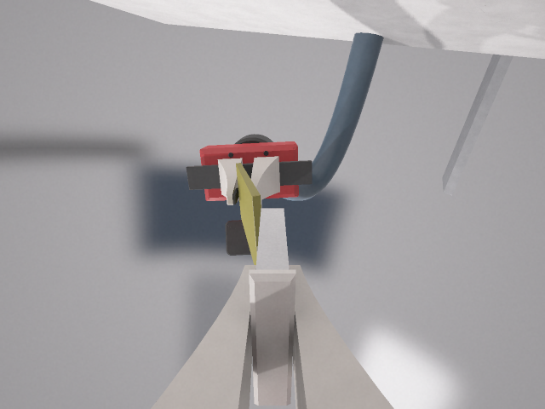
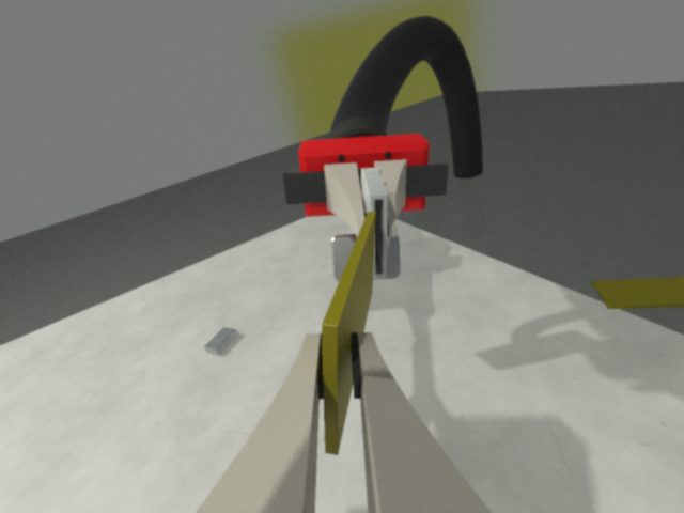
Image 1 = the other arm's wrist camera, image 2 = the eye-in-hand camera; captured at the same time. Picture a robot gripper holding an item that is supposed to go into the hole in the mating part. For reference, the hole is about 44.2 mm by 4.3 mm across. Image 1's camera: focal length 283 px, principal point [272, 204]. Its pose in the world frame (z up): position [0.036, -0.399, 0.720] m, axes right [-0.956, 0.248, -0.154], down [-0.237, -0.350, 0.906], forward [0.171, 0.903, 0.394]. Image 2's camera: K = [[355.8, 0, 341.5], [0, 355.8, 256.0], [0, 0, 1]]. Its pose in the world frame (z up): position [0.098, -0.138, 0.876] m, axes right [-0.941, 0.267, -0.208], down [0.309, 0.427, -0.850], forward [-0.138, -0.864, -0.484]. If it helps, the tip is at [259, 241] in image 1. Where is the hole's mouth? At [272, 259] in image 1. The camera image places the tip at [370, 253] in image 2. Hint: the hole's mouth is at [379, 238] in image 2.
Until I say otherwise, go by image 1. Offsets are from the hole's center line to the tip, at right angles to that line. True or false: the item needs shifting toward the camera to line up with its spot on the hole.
False

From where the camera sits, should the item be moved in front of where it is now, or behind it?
behind

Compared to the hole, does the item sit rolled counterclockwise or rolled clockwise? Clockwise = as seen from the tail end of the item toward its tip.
clockwise

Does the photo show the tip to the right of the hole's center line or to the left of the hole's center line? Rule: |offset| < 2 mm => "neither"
left

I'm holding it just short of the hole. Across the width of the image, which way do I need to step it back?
To the right.

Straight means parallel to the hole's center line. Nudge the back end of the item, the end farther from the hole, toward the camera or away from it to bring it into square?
Toward the camera

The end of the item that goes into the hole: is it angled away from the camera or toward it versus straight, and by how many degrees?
Toward the camera, 8°
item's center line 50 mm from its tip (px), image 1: [247, 209]
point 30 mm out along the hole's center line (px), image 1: [272, 226]
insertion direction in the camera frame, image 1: [0.00, 0.41, -0.91]
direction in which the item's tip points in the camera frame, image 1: [0.19, 0.28, -0.94]
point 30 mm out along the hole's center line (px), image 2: [386, 268]
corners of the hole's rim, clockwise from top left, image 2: [374, 199], [383, 199], [383, 273], [375, 274]
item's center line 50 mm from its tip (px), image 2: [356, 303]
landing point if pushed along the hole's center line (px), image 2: [368, 243]
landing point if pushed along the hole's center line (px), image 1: [258, 255]

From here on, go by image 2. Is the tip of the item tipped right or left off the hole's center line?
right

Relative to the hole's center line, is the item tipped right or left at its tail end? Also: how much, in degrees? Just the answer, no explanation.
left, 10°

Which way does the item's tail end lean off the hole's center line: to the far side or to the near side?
near side

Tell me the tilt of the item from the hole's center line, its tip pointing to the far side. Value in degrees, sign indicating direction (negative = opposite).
9
